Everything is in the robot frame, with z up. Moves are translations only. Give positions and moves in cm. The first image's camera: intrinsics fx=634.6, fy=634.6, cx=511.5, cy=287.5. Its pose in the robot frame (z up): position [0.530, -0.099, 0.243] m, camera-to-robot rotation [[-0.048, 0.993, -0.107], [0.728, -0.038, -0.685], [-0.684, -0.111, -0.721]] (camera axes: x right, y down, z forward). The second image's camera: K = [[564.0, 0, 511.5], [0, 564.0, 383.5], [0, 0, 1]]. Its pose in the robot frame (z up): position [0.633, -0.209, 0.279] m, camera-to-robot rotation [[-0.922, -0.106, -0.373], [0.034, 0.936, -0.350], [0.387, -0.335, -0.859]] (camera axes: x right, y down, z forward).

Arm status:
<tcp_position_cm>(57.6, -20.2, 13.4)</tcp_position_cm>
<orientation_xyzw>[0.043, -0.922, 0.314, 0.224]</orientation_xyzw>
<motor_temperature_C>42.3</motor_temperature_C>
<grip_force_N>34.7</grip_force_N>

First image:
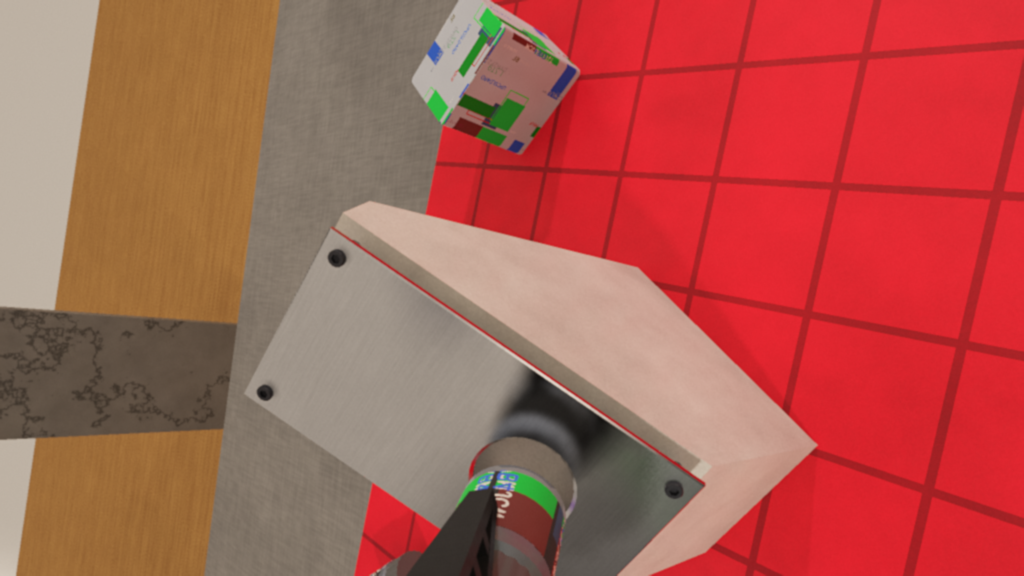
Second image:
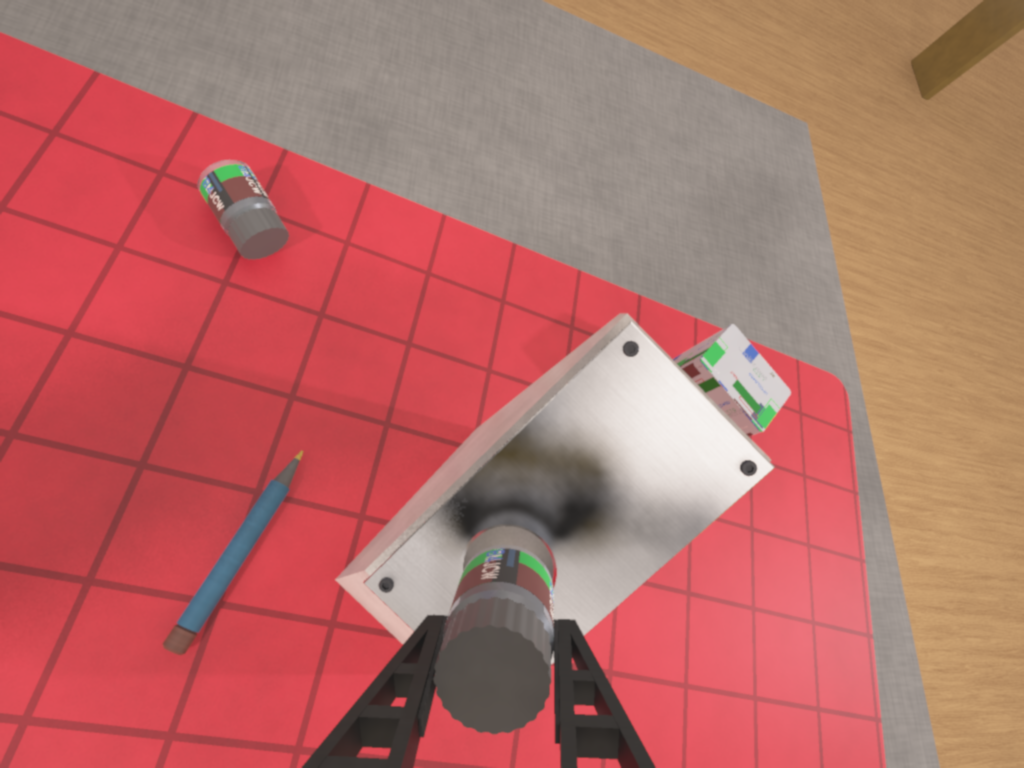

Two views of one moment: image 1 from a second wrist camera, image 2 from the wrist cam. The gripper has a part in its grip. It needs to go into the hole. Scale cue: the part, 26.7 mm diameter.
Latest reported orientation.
[0.043, -0.922, 0.314, 0.224]
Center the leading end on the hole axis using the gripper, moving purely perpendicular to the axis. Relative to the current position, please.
(0.0, 0.0, 0.0)
